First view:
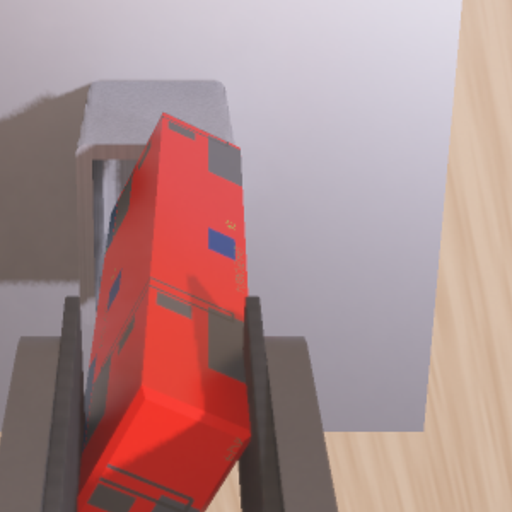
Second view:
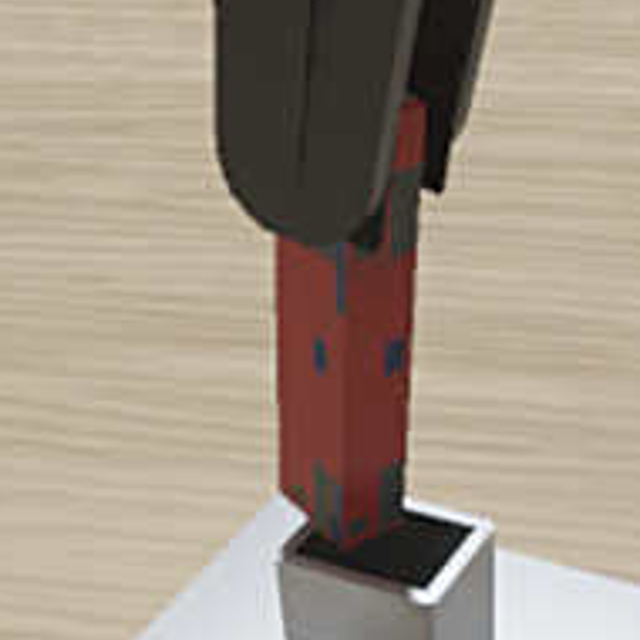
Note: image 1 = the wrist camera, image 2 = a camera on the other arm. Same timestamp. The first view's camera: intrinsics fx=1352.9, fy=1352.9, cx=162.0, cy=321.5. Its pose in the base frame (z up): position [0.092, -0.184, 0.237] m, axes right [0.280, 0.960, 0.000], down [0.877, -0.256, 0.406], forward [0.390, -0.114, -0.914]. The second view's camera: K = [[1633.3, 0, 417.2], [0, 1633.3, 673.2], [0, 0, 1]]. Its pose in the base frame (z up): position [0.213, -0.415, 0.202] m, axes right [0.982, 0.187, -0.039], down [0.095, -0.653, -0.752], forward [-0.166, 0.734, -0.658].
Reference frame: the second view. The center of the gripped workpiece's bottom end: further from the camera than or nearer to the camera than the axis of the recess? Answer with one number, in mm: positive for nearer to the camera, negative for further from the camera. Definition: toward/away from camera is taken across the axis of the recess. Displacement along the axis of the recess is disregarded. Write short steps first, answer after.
The second view: tip at (340, 510), recess at (384, 540)
The first view: tip at (174, 178), recess at (156, 237)
Let g be the gap along the axis, d the offset away from the second view's camera, and s the offset to the right in the second view
s ≈ -6.9 mm
In the second view it looks 5.3 mm out along the axis: 0.8 g + 0.59 d + 0.01 s = 5.3
In the first view it looks 2.7 mm across the axis (right is positive): 0.85 d + 0.53 s = 2.7
Solving: g = 1.2 mm, d = 7.5 mm
=> -7.5
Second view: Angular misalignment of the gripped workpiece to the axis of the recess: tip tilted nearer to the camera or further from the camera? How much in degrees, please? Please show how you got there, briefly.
If it were straight, the gripped workpiece would be seen about 55° from end-on
It's seen about 50° from end-on
Its tail end leans 55 - 50 = 5° nearer to the camera, so its tip points further from the camera
=> Further, 5°
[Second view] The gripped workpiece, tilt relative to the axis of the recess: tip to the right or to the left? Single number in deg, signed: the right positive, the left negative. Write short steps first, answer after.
Tip at (340, 510)
30 mm back along its center line: (343, 360)
If it were straight, that would be at (327, 352)
The difference has a component of 15.3 px to the right
At about 6.48 px/mm, that's 15.3 / 6.48 = 2.4 mm
Its tail end leans asin(2.4 / 30) = 5° that way, so its tip points to the left
=> -5
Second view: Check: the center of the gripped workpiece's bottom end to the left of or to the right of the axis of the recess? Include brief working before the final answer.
Tip at (340, 510), recess at (384, 540)
Gap along the axis ≈ 1.2 mm
Pushed straight in, it lands at (341, 516)
Its miss has a component of 41.8 px to the left
Scale that way ≈ 6.03 px/mm
Offset = 41.8 / 6.03 = 6.9 mm
=> Left
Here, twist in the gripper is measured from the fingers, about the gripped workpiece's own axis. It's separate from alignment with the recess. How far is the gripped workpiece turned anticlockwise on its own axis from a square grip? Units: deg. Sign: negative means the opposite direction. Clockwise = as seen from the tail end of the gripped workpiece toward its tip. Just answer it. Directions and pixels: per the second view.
-26
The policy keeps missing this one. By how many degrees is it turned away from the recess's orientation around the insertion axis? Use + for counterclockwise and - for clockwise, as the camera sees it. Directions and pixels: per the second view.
-26°
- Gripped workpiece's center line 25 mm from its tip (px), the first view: (170, 255)
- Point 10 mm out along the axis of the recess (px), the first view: (156, 261)
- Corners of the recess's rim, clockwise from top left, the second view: (347, 491), (478, 526), (425, 592), (290, 553)
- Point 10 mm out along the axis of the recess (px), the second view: (381, 489)
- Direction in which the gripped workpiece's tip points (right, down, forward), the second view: [-0.05, 0.70, 0.71]
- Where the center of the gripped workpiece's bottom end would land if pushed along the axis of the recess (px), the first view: (174, 176)
